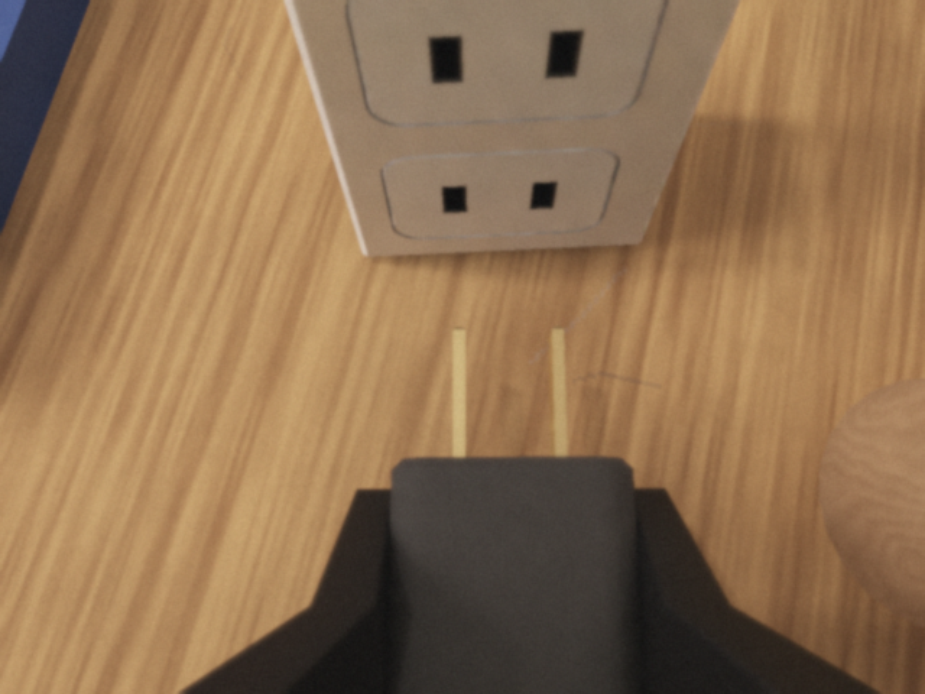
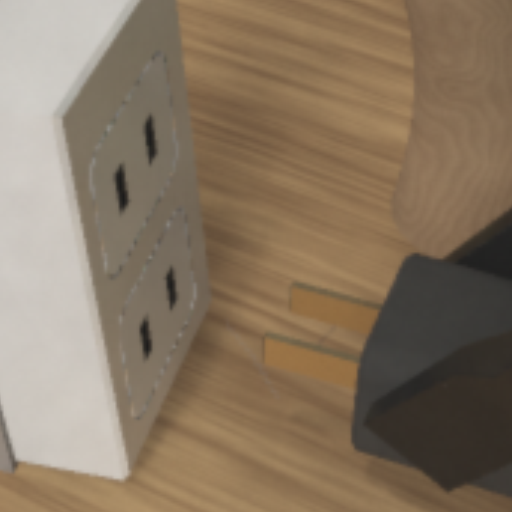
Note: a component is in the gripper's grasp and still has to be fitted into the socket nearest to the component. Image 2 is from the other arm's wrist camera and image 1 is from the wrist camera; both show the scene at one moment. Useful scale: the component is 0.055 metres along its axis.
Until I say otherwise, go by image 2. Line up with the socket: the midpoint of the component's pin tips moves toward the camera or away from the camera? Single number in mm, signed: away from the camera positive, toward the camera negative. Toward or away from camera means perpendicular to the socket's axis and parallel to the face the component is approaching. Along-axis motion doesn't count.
2.1
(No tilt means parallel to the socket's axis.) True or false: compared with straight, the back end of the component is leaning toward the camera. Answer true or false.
false
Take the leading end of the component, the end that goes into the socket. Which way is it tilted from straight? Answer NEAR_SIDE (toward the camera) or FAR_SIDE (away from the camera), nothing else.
NEAR_SIDE
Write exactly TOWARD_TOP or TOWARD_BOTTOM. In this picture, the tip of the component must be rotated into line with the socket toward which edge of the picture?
TOWARD_BOTTOM
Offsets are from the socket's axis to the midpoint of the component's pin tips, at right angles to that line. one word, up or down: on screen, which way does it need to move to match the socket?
down
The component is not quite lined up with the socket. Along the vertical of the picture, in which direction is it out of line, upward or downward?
Upward
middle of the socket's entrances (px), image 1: [499, 198]
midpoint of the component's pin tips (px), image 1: [507, 332]
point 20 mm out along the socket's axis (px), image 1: [507, 330]
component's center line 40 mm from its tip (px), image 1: [511, 651]
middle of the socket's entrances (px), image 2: [158, 312]
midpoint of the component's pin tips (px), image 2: [277, 321]
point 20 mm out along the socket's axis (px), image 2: [271, 331]
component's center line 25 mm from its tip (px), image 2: [422, 362]
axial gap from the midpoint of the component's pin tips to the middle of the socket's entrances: 21.2 mm
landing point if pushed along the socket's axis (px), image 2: [156, 301]
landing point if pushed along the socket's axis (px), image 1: [498, 188]
